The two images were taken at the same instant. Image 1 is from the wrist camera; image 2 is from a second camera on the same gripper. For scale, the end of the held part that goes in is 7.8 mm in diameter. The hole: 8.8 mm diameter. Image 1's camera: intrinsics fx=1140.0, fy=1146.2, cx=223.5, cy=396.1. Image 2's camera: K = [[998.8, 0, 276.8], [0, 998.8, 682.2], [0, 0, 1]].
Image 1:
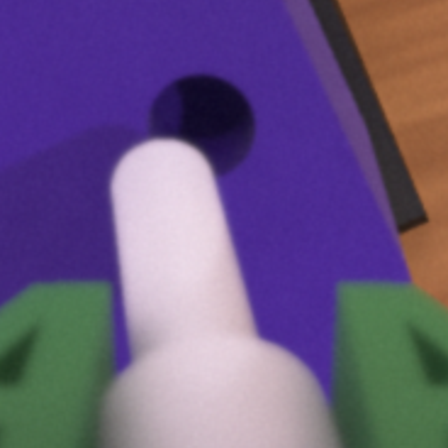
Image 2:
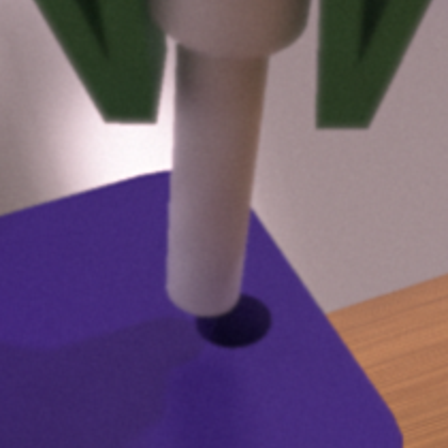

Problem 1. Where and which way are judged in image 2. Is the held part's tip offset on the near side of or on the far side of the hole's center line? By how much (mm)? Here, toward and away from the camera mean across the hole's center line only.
2 mm to the near side
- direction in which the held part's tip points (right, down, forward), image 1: [-0.13, -0.60, 0.79]
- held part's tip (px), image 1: [163, 187]
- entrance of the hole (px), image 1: [201, 128]
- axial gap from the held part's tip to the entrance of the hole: 6 mm

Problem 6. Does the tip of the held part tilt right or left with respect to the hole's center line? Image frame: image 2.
left

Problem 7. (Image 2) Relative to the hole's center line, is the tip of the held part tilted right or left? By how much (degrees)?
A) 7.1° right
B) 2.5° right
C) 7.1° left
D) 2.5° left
C
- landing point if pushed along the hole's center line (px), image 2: [207, 334]
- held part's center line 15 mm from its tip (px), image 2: [213, 167]
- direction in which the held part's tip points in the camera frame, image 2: [-0.13, 0.39, 0.91]
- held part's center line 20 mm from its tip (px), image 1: [191, 332]
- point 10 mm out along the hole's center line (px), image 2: [229, 245]
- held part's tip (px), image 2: [203, 287]
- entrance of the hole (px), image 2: [233, 320]

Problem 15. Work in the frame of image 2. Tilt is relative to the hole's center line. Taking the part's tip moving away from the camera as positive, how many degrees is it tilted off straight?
4.7°

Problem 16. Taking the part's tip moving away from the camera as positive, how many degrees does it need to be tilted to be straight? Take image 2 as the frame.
-4.7°
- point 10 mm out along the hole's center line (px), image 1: [199, 176]
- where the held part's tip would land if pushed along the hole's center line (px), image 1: [166, 156]

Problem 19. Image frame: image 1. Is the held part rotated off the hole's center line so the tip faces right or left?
left

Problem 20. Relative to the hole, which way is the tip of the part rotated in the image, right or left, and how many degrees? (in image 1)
Left, 7.9 degrees
